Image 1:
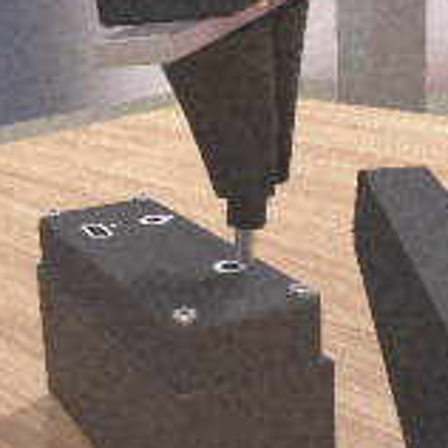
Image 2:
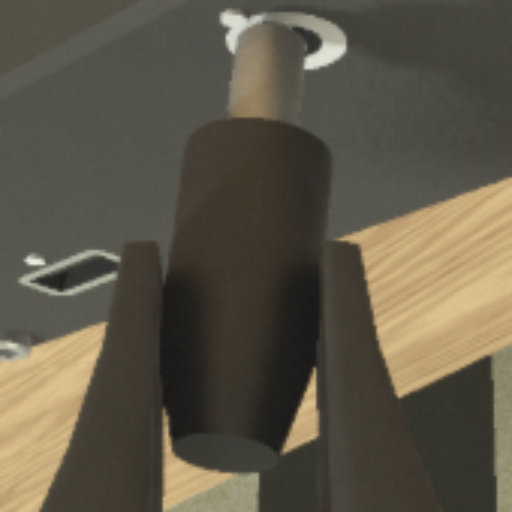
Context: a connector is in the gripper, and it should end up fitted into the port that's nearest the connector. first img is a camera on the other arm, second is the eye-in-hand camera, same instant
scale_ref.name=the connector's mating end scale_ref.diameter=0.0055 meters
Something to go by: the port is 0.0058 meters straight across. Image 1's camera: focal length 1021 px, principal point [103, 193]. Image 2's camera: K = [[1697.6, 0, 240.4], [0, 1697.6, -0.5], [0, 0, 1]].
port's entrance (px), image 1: [230, 266]
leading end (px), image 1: [243, 261]
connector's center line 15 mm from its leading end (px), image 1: [246, 210]
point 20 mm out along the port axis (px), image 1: [227, 198]
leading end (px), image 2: [272, 35]
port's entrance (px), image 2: [286, 42]
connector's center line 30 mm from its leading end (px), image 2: [231, 398]
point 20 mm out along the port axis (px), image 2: [278, 277]
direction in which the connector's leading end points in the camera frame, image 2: [0.10, -0.81, 0.57]
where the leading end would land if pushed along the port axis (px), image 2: [273, 20]
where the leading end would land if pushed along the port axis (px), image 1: [243, 265]
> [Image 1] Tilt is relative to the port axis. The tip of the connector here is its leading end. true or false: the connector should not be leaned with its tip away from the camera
false
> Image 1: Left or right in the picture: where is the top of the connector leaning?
Right
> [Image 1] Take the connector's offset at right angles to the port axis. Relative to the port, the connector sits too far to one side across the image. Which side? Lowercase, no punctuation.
right
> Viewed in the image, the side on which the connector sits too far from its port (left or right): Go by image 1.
Right
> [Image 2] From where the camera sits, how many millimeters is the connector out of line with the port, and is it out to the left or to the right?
1.1 mm, to the left
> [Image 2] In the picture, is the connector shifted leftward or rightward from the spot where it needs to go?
It's shifted leftward.
